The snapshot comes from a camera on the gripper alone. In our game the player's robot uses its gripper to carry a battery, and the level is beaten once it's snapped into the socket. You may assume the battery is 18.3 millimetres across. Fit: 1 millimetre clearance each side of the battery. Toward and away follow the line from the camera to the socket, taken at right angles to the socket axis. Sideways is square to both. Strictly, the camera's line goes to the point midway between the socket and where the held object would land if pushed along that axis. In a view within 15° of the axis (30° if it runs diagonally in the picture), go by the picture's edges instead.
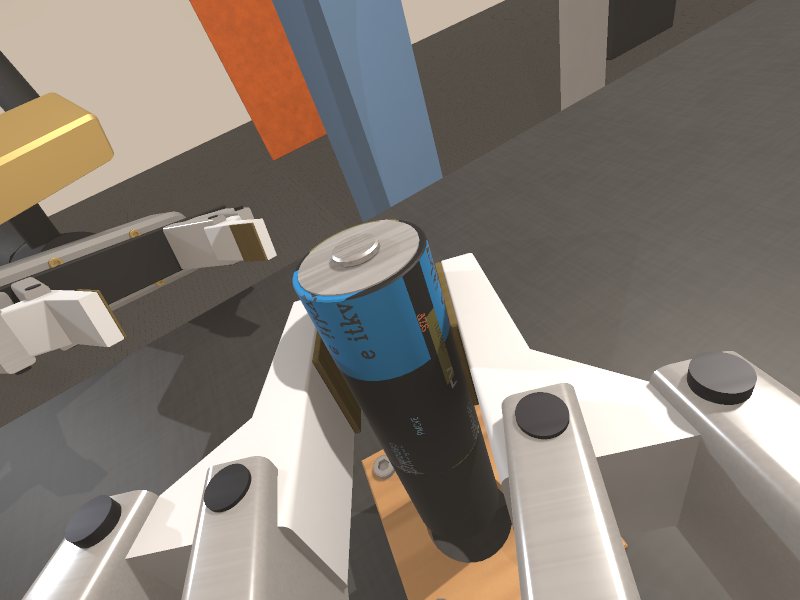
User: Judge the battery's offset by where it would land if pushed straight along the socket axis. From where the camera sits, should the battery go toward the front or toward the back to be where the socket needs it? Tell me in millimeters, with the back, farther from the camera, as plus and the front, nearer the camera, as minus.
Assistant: -1.1 mm
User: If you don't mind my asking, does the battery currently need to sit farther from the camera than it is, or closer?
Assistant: closer
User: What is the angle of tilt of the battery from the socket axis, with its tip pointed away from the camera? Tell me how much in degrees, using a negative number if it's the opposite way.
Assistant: -5
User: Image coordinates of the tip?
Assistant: (457, 495)
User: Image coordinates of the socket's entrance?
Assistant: (467, 512)
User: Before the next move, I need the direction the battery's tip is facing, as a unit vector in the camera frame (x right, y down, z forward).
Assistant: [0.28, 0.76, 0.58]
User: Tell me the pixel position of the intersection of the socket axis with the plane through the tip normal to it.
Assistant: (461, 499)
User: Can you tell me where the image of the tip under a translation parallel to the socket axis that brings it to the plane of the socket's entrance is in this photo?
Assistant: (463, 508)
